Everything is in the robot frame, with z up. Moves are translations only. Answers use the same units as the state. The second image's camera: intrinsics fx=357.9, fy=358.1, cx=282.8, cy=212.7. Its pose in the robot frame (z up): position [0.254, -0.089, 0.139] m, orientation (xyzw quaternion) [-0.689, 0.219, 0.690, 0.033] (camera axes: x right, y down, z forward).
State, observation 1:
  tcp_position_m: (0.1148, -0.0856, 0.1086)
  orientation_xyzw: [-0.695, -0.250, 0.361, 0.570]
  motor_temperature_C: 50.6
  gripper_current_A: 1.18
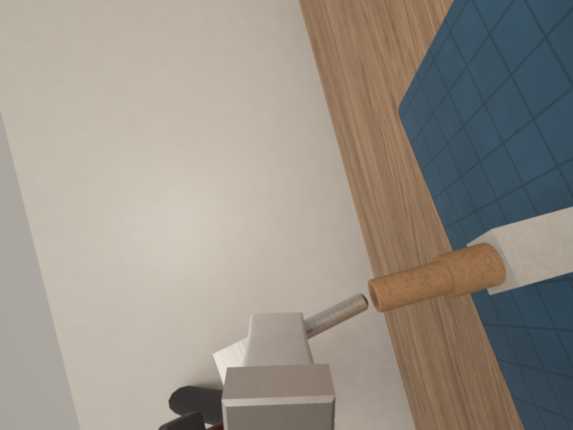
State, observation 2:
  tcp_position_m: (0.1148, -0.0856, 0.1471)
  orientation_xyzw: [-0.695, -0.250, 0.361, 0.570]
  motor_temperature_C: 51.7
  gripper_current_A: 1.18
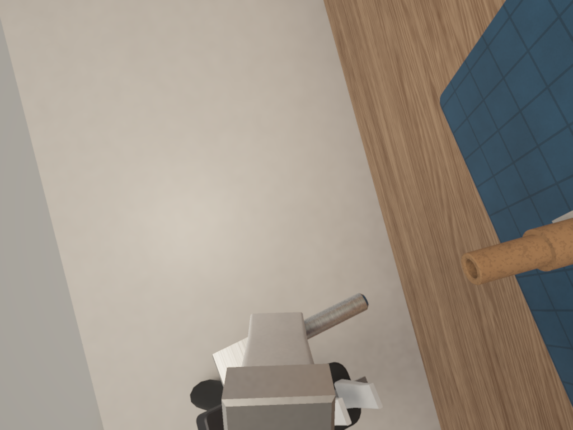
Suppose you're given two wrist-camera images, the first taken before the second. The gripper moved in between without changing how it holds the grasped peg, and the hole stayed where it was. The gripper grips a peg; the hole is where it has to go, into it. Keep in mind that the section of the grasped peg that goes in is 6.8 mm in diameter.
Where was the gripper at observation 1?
(0.1148, -0.0856, 0.1086)
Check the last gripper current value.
1.18 A
